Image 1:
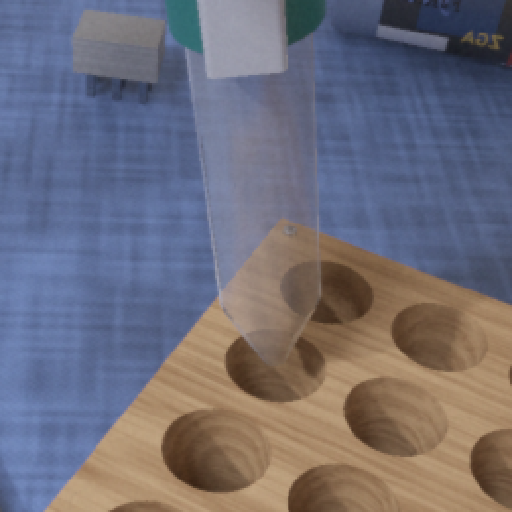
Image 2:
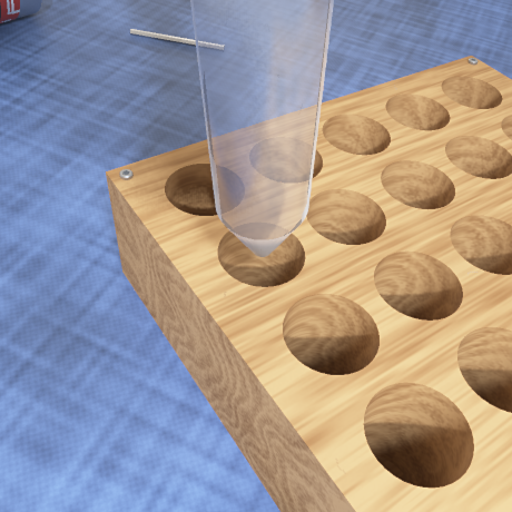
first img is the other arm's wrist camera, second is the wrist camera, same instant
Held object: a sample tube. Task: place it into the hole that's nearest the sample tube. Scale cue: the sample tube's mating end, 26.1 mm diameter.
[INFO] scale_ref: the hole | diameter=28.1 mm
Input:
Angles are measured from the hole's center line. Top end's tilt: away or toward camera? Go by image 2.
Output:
toward
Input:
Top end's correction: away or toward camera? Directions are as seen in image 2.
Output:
away
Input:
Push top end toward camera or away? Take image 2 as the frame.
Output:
away
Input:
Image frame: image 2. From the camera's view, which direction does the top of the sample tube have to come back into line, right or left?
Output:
Right
